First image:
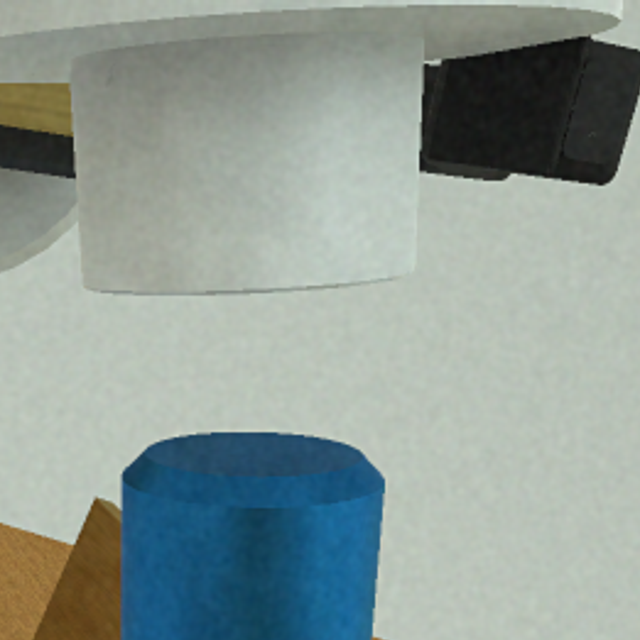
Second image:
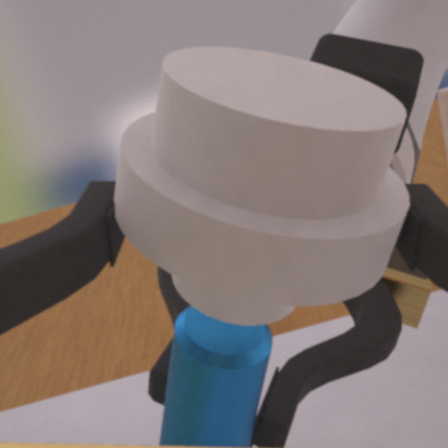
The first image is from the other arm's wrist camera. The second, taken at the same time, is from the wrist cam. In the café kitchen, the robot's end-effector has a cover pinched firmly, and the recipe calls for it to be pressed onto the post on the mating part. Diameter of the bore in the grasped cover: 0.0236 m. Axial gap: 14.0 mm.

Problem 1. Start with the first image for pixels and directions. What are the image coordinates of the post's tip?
(253,452)
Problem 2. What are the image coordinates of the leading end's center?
(246,279)
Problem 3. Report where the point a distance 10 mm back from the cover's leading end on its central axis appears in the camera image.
(244,146)
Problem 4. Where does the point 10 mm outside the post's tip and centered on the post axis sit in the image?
(257,331)
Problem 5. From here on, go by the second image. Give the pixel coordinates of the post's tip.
(225,325)
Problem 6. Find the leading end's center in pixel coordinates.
(235,281)
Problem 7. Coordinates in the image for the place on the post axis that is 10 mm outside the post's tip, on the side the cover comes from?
(231,289)
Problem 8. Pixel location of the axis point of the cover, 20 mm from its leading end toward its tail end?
(254,200)
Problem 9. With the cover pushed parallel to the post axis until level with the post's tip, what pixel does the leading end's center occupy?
(225,332)
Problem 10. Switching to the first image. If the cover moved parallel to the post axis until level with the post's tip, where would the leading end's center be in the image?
(240,447)
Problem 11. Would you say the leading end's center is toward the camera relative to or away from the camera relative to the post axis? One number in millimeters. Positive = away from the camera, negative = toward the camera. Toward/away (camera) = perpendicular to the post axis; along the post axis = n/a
+2.2
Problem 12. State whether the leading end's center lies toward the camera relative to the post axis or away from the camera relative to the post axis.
away
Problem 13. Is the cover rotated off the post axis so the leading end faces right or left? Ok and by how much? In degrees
3° right
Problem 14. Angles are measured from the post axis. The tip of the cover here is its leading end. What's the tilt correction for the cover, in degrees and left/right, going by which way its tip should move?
3° left
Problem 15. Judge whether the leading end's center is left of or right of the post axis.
left
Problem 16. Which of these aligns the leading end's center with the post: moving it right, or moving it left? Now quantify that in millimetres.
1.1 mm right
